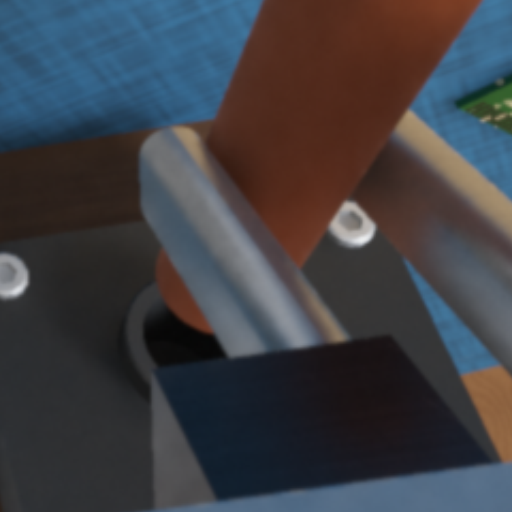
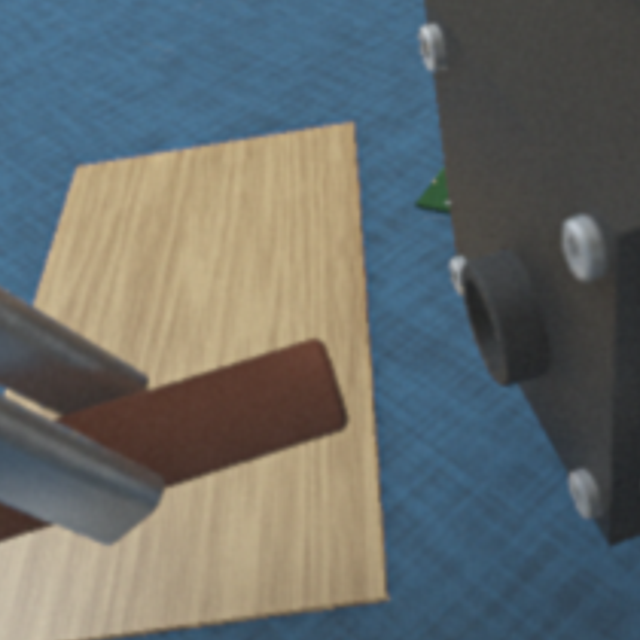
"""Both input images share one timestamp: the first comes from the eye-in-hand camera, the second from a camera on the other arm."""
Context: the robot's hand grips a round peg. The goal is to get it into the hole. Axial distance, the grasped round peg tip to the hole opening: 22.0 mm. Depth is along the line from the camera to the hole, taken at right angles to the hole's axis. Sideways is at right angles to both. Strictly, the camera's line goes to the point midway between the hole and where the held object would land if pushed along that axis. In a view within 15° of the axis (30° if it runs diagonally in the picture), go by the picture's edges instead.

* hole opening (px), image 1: [196, 338]
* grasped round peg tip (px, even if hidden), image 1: [213, 282]
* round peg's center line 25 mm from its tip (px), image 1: [262, 190]
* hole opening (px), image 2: [482, 325]
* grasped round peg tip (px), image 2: [336, 381]
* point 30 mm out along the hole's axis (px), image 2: [277, 390]
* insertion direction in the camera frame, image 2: [0.95, -0.30, 0.11]
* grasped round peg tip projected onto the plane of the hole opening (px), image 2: [487, 333]
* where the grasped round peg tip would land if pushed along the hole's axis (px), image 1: [180, 343]
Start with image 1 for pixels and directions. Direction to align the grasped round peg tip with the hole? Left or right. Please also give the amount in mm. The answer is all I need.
1 mm right
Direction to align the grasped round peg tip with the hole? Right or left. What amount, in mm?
1 mm right
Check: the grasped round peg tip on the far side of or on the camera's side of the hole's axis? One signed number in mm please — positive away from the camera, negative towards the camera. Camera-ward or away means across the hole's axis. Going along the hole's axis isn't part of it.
-2
